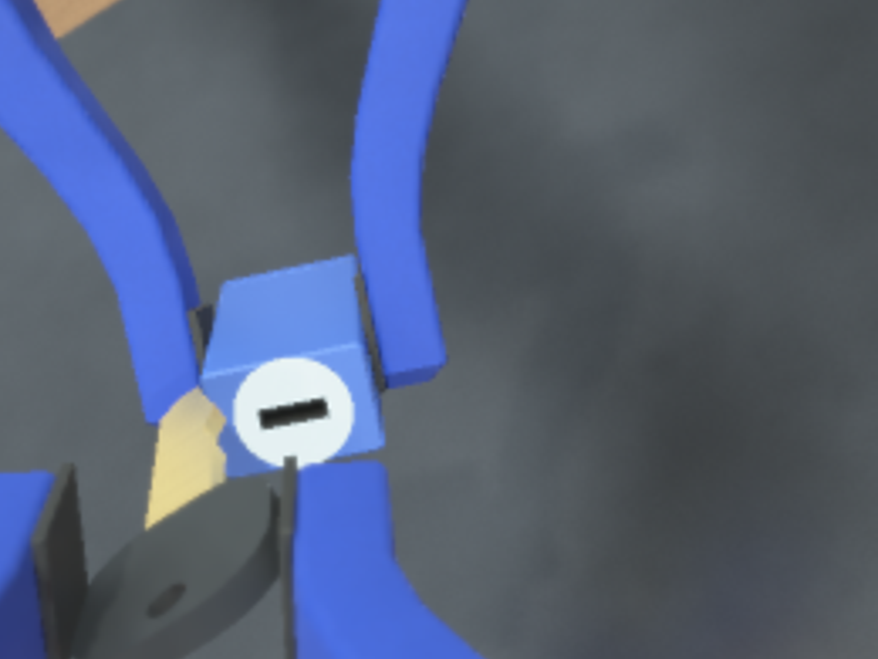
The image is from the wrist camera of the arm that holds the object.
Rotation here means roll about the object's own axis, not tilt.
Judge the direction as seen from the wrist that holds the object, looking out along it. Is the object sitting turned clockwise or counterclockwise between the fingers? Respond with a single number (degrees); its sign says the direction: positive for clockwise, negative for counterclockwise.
-31.7
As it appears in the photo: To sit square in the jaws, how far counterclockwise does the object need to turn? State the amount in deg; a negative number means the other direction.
-31.7
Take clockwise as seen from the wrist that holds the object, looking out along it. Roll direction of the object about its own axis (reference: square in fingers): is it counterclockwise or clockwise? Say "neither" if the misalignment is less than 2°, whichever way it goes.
counterclockwise
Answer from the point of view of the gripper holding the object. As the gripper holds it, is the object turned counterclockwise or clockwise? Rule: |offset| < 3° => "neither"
counterclockwise
